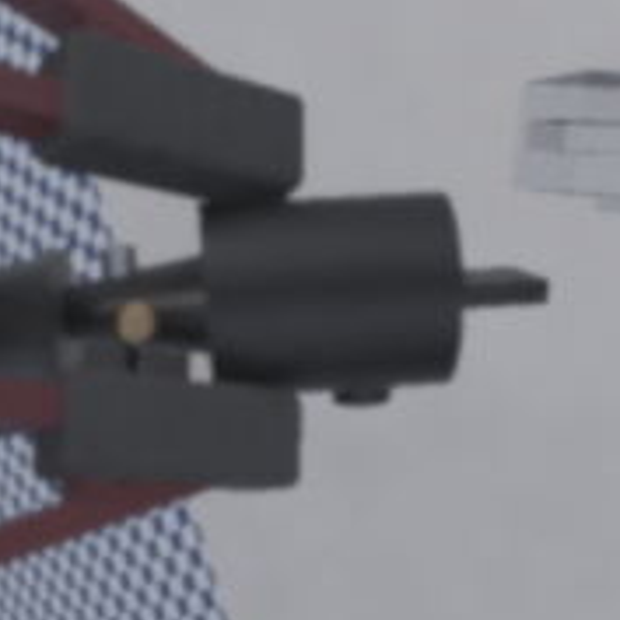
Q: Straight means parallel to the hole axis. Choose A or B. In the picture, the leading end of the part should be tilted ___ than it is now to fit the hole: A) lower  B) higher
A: A
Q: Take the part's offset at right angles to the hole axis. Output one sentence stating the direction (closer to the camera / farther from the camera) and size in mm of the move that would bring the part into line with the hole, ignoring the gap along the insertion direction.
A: Move it 4.4 mm farther from the camera.
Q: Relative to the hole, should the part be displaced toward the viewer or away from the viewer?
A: Away from the viewer
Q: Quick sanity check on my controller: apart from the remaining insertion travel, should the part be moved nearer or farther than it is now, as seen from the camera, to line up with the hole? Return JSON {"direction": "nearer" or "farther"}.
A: {"direction": "farther"}
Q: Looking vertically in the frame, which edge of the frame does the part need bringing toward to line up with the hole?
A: The top edge
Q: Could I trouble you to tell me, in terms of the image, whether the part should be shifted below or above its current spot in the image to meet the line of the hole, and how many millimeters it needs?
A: Above, 11.2 mm
